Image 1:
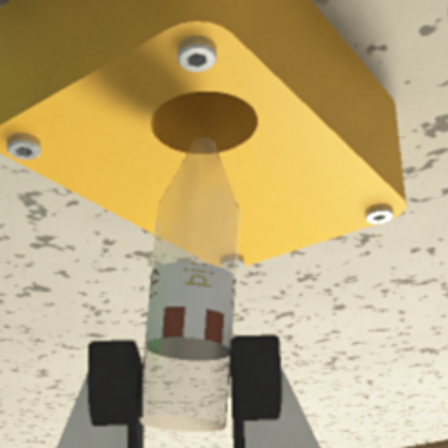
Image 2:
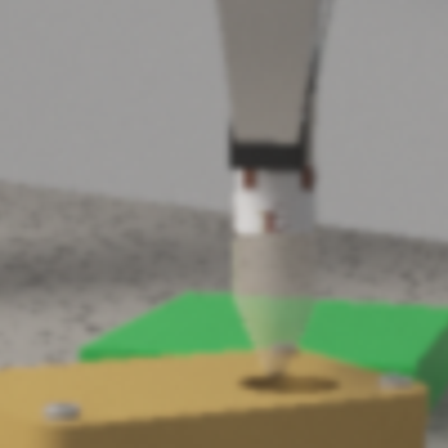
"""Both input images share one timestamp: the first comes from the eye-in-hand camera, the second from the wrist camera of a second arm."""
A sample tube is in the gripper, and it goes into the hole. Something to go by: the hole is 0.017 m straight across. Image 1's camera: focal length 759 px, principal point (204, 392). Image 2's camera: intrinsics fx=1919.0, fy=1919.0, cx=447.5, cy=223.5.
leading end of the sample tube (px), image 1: (204, 143)
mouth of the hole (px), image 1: (204, 124)
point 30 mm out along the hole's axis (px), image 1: (211, 302)
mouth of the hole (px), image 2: (289, 384)
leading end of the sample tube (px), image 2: (275, 373)
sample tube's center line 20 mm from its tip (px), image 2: (276, 251)
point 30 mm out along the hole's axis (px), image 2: (295, 202)
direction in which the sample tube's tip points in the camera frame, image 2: [-0.01, 1.00, -0.01]
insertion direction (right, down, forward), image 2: [-0.04, 0.99, 0.10]
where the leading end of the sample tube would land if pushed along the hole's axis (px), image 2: (275, 383)
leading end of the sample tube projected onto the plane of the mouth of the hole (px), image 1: (204, 133)
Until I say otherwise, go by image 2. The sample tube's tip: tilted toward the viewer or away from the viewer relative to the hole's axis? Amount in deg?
6° toward
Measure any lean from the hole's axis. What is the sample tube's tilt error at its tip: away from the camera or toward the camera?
The tip is off by 6° toward the camera.
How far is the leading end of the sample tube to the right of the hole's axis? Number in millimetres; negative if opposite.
-2.4
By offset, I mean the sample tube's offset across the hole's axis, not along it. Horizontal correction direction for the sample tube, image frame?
right
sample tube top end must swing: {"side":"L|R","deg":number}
{"side":"R","deg":2}
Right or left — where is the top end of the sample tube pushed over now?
It is pushed over to the left.
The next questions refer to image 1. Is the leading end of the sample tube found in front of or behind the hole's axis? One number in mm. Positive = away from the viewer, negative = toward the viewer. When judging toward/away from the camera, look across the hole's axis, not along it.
2.4
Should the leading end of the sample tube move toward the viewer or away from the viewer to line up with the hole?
toward
